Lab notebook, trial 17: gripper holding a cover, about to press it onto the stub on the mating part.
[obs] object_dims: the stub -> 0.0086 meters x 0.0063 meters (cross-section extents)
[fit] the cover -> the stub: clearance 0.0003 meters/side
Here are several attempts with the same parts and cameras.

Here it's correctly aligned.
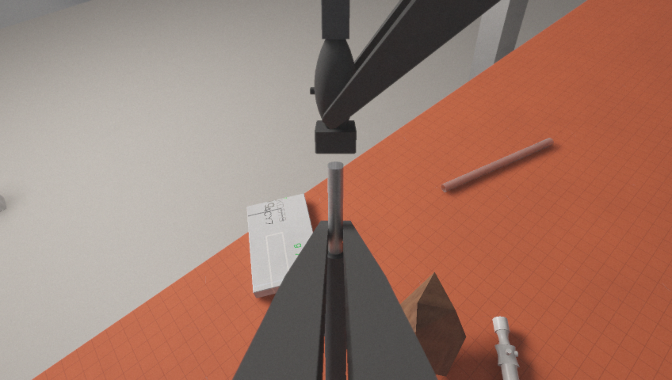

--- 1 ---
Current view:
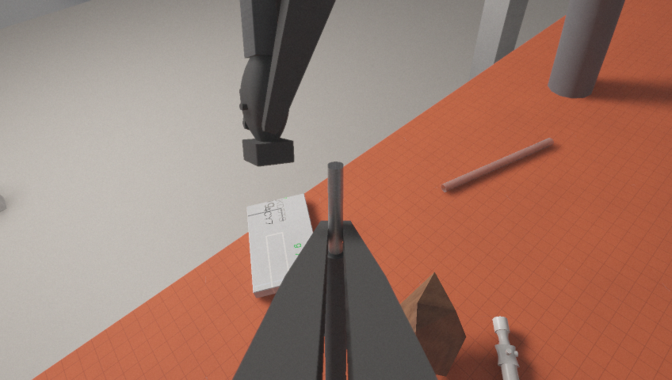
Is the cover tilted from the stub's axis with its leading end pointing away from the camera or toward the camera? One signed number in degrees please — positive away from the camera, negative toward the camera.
-10
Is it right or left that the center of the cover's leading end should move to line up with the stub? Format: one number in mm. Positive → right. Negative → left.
26.1
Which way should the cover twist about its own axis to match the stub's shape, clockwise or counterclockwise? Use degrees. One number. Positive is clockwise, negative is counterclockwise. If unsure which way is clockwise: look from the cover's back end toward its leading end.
32
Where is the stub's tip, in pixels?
[335, 165]
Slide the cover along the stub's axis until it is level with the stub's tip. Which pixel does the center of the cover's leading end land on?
[269, 165]
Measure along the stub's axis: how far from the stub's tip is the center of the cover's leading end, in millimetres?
2.0 mm

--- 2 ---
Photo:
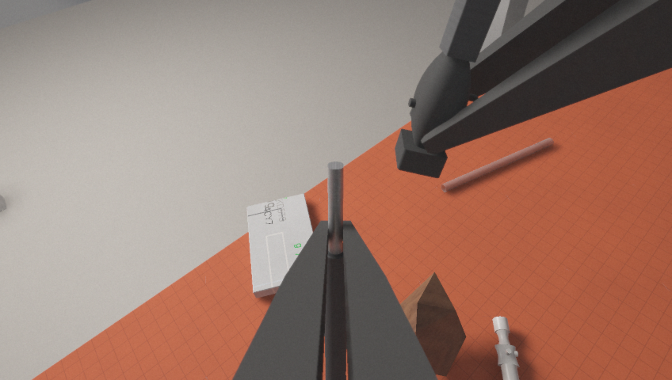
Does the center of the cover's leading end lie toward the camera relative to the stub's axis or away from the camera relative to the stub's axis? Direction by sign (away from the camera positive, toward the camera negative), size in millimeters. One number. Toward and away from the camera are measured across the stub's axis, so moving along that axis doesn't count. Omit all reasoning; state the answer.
-6.9
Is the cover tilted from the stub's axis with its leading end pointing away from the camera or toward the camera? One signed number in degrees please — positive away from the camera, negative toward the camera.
7
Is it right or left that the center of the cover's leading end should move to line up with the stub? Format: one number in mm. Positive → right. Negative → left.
-30.0
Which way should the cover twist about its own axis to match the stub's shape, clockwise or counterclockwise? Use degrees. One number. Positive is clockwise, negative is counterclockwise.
-4
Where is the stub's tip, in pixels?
[335, 165]
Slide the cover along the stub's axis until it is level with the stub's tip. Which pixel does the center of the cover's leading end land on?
[414, 175]
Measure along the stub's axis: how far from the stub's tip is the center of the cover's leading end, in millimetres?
5.0 mm

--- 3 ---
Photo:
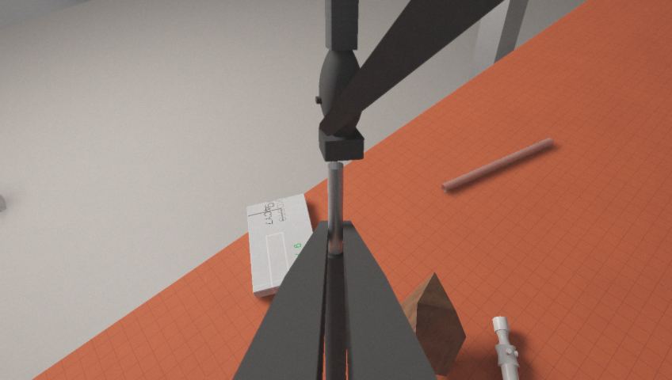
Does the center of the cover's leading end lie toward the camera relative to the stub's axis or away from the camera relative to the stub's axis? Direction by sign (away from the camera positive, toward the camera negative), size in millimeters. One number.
2.0
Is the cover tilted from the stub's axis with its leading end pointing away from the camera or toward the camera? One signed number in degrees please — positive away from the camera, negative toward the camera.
2
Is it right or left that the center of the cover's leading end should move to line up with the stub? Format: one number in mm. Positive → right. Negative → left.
-1.9
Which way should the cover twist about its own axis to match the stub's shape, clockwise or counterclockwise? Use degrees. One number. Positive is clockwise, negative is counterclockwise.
10
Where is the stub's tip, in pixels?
[335, 165]
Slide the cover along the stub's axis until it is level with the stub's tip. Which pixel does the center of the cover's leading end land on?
[340, 163]
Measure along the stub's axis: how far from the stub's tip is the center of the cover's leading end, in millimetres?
4.6 mm

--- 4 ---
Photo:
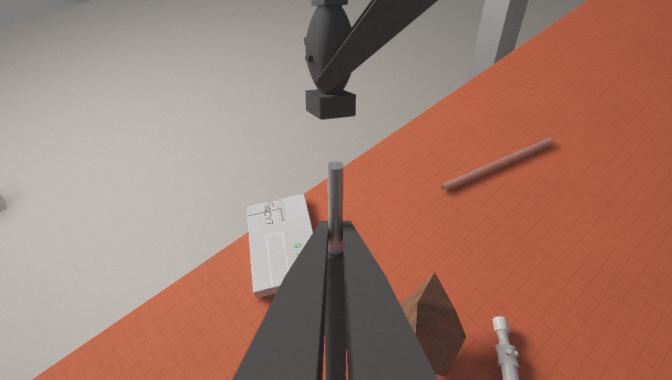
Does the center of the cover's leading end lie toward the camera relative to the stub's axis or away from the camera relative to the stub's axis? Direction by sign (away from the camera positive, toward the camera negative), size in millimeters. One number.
10.7
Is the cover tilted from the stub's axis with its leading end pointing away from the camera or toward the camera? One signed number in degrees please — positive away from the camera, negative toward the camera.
0
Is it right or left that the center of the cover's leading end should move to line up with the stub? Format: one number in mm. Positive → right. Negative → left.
2.1
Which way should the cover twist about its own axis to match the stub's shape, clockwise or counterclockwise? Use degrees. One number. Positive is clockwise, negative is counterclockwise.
24
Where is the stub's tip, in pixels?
[335, 165]
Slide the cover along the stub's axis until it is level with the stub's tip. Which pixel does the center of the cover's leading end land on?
[330, 156]
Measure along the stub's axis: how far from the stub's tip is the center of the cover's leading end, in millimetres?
18.1 mm

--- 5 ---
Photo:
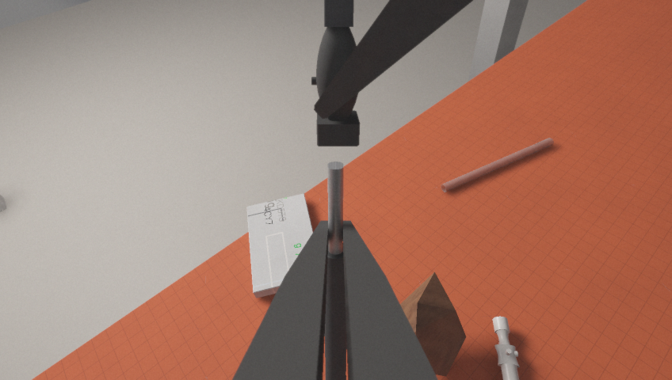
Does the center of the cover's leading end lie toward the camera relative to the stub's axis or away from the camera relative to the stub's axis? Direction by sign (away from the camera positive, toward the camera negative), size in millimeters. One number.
-2.3
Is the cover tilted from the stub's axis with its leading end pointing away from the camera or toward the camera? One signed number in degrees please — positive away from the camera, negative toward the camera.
3
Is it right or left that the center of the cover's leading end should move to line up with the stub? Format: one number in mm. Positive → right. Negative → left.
-0.7
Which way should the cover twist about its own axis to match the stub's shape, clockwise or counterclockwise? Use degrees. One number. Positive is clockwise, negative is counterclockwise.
2
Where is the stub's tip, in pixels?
[335, 165]
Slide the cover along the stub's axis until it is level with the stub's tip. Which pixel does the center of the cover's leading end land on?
[337, 167]
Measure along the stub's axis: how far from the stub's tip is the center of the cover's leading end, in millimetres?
11.7 mm

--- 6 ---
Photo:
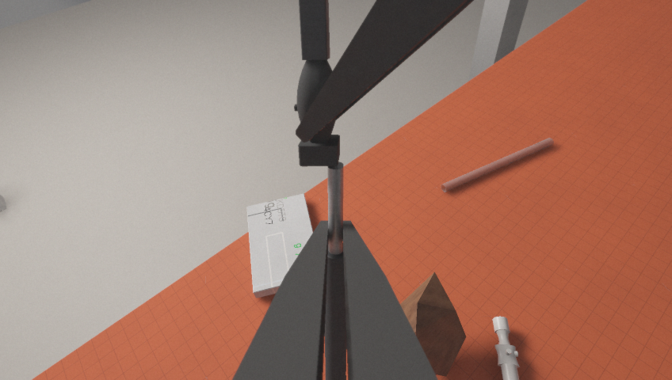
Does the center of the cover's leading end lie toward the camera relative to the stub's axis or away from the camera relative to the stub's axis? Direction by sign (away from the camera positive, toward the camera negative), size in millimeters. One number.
4.8
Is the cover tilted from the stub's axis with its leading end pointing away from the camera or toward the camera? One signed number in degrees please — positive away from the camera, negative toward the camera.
-3
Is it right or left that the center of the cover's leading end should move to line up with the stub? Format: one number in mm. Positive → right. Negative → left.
6.0
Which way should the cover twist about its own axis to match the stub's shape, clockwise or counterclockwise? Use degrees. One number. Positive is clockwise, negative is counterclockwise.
-4
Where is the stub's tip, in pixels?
[335, 165]
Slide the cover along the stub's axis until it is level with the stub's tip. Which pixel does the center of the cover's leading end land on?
[320, 161]
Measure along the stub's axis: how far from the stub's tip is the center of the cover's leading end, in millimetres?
0.7 mm

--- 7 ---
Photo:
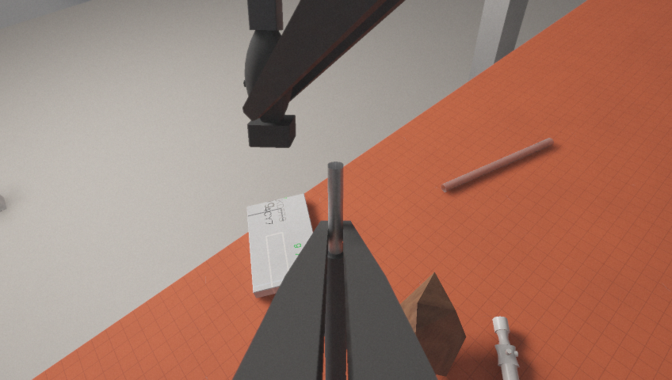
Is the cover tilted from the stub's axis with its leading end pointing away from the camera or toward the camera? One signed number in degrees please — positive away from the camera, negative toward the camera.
0
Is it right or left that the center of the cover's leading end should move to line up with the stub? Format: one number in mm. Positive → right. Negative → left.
23.5
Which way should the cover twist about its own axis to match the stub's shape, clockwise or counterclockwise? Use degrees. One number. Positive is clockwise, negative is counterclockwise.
-2
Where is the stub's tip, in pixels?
[335, 165]
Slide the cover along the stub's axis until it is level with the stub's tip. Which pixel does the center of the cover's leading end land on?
[275, 166]
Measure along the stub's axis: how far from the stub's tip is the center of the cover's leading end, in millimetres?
10.3 mm
